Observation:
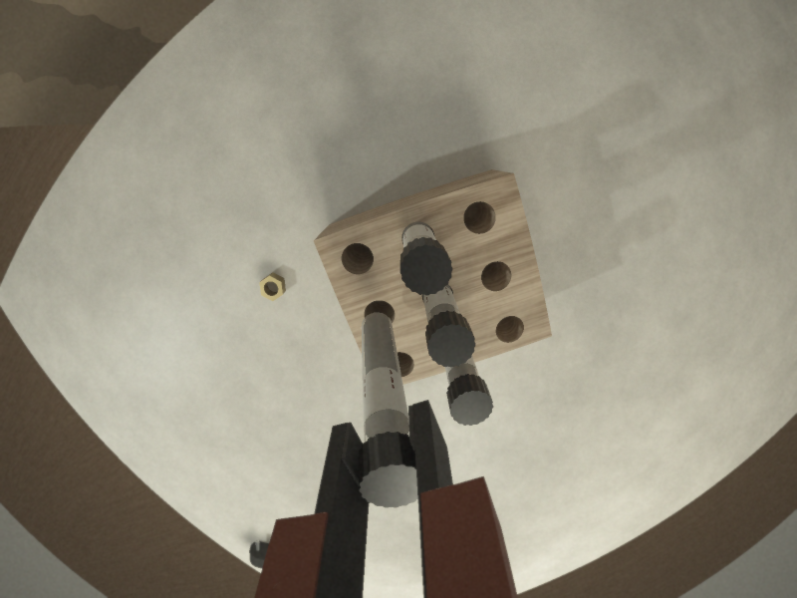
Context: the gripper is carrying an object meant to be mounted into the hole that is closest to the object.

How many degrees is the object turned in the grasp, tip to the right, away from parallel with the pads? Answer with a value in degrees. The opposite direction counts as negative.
-4
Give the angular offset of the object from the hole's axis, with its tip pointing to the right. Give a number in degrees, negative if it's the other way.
-5
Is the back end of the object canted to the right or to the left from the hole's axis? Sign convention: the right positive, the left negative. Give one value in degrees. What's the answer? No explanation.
5
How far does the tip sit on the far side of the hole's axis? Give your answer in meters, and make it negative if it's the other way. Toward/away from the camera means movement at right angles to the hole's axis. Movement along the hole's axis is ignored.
0.000
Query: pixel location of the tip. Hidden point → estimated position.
(376, 325)
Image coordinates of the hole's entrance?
(379, 314)
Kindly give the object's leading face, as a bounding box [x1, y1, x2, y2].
[362, 313, 390, 337]
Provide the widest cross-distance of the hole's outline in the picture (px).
31 px
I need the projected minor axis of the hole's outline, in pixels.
28 px
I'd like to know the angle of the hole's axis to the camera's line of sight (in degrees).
23°
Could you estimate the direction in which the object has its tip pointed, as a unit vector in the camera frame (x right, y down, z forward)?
[-0.10, -0.37, 0.92]
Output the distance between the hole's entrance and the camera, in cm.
22.0 cm
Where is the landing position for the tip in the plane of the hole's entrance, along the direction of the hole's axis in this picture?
(378, 314)
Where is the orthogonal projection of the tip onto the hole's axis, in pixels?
(378, 326)
